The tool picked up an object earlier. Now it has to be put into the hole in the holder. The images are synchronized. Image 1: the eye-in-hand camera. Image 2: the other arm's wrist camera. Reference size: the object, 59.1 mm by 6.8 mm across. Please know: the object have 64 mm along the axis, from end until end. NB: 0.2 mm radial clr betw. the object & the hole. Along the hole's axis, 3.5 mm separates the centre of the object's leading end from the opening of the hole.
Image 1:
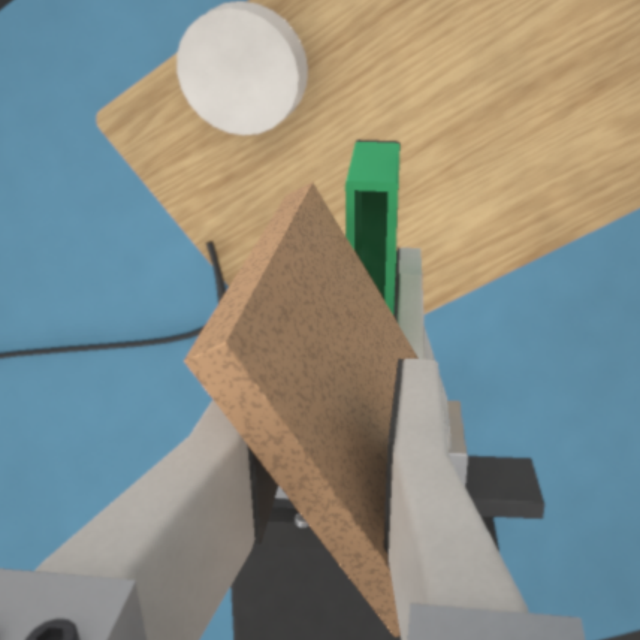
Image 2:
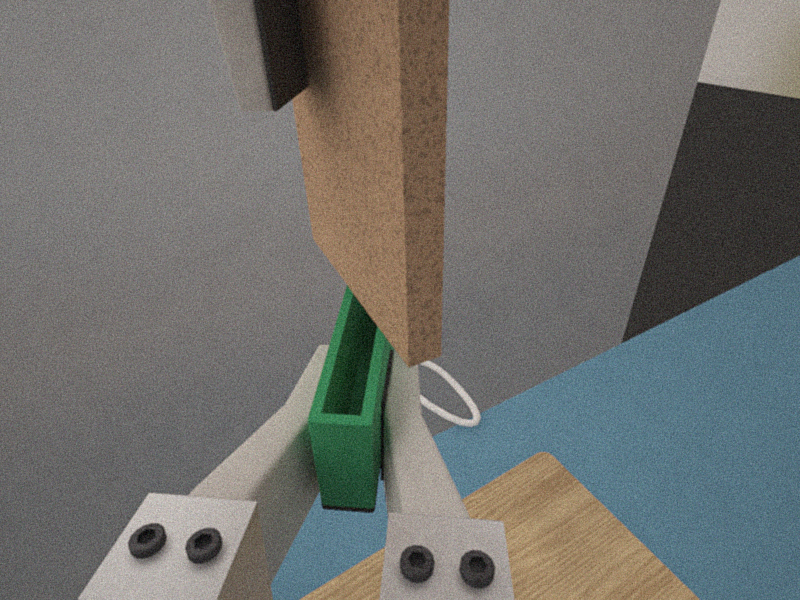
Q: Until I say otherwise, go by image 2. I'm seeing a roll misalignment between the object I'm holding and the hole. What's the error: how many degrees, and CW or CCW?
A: 30° CCW
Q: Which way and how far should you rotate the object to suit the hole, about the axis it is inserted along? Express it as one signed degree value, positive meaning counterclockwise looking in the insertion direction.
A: -30°
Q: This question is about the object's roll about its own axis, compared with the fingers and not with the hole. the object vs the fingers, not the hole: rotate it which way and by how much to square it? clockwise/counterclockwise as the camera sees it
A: clockwise, 30°
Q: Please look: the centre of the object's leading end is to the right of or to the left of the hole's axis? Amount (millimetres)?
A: Right, 0.4 mm
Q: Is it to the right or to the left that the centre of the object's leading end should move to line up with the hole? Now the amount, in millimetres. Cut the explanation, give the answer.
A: Left, 0.4 mm
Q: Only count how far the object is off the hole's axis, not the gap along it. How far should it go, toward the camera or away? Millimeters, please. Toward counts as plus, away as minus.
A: +4.8 mm
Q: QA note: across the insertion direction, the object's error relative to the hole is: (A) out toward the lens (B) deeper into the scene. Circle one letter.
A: B
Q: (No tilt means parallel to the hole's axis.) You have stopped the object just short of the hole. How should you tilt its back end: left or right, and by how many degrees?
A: Right, 2°
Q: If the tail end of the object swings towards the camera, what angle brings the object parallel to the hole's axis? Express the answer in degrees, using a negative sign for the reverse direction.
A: 3
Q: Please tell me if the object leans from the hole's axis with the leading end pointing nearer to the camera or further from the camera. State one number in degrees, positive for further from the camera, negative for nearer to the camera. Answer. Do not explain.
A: -3
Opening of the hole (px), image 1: (369, 309)
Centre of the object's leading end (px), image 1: (367, 299)
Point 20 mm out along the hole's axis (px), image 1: (363, 359)
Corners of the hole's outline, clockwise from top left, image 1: (354, 190), (388, 191), (381, 409), (353, 407)
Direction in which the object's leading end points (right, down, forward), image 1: [0.07, -0.45, 0.89]
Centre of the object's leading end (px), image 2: (364, 286)
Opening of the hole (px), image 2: (364, 311)
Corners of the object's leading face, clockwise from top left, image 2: (313, 239), (336, 234), (441, 357), (408, 368)
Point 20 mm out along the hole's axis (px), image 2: (360, 233)
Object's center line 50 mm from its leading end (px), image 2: (343, 41)
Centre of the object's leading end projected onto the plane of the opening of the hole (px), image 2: (365, 298)
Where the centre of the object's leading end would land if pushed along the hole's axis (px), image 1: (367, 291)
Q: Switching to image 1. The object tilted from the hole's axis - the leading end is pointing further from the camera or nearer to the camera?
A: Further
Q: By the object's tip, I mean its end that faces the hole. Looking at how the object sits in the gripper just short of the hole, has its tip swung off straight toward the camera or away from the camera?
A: Its tip has swung 2° away from the camera.
